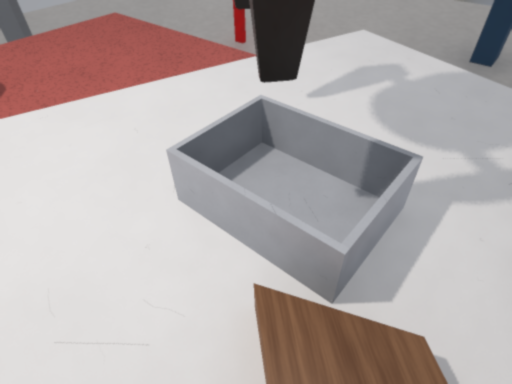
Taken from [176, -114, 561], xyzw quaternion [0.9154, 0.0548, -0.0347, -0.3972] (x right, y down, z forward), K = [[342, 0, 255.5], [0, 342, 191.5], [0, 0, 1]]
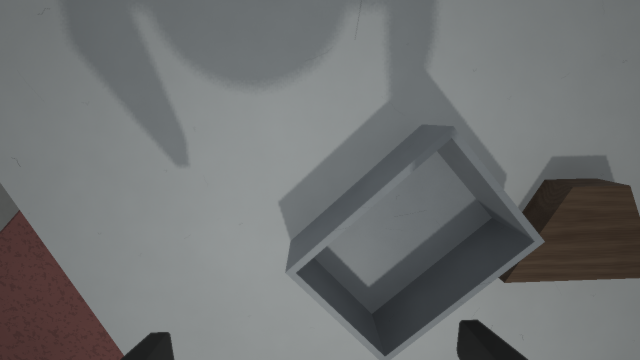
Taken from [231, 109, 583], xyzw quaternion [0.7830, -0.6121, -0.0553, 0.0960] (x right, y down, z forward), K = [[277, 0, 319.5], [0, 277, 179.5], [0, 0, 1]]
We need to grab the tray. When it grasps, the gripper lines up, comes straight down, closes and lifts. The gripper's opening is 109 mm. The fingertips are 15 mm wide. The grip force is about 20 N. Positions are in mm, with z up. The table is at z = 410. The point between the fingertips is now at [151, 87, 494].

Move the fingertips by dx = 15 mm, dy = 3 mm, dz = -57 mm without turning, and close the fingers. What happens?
It's held firmly, and lifts cleanly.

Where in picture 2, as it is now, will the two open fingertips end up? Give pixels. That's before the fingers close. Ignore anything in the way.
[219, 244] and [410, 237]

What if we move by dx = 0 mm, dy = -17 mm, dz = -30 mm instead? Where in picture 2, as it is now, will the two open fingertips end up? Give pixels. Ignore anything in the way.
[237, 304] and [458, 296]
